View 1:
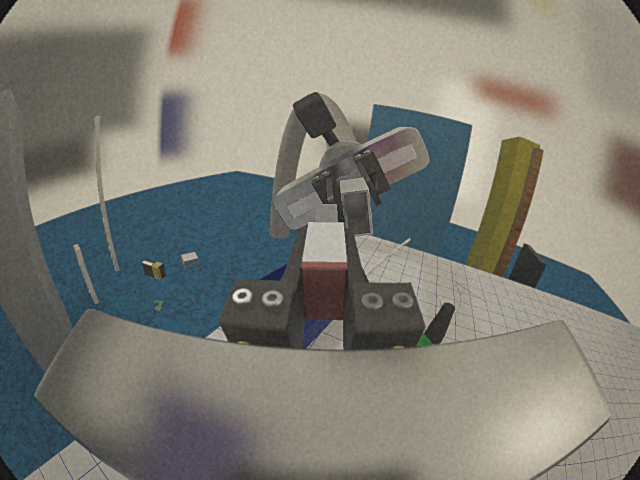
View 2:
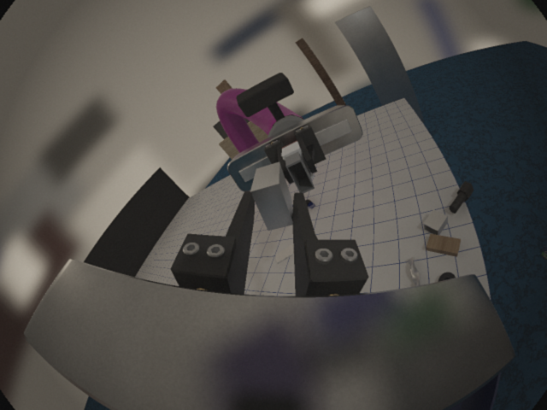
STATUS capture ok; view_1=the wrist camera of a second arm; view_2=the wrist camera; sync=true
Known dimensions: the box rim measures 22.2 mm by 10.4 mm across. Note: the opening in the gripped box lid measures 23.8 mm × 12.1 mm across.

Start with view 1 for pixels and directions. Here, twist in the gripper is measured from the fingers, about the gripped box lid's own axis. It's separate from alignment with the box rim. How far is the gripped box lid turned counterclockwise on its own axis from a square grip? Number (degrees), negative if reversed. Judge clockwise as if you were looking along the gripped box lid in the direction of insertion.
+20

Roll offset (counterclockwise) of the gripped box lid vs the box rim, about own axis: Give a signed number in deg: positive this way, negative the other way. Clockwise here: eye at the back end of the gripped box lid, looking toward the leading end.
-10

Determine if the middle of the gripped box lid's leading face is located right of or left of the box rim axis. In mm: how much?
17 mm right

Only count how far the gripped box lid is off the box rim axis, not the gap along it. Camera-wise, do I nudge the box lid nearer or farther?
farther

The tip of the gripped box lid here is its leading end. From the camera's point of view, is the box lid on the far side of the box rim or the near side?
The near side

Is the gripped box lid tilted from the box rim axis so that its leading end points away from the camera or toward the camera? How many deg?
6° toward
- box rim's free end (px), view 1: (326, 222)
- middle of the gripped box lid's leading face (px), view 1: (357, 214)
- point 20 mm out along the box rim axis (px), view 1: (327, 207)
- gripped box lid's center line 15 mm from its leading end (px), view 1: (355, 205)
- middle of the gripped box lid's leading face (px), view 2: (274, 183)
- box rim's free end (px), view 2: (300, 177)
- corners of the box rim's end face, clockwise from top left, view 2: (285, 166), (300, 159), (314, 188), (300, 194)
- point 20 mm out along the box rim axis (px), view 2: (303, 189)
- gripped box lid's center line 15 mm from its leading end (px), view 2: (273, 195)
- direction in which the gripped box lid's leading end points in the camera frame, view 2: [0.03, -0.55, 0.84]
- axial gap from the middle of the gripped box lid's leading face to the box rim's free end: 2 mm
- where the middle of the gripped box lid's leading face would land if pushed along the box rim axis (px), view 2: (274, 182)
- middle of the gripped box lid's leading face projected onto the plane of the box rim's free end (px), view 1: (357, 215)
